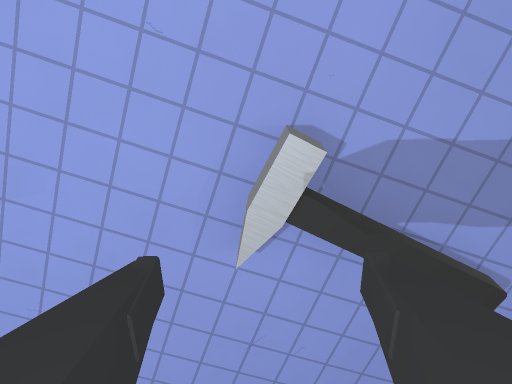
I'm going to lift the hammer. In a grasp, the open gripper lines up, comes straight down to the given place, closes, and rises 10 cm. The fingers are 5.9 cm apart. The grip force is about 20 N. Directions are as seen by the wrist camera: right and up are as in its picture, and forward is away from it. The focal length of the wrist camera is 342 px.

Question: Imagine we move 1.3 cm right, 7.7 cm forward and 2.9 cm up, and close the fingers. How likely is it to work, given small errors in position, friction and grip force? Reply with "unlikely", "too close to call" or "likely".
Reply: too close to call

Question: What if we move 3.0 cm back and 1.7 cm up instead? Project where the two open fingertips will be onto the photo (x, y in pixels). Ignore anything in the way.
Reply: (124, 231) and (405, 226)

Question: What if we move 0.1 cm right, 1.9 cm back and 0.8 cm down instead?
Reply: (143, 327) and (389, 324)

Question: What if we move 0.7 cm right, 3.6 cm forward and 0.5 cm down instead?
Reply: (203, 267) and (350, 265)

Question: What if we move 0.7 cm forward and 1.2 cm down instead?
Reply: (168, 309) and (354, 306)

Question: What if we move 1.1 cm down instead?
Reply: (162, 312) and (361, 309)

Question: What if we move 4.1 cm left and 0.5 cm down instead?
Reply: (23, 292) and (221, 289)
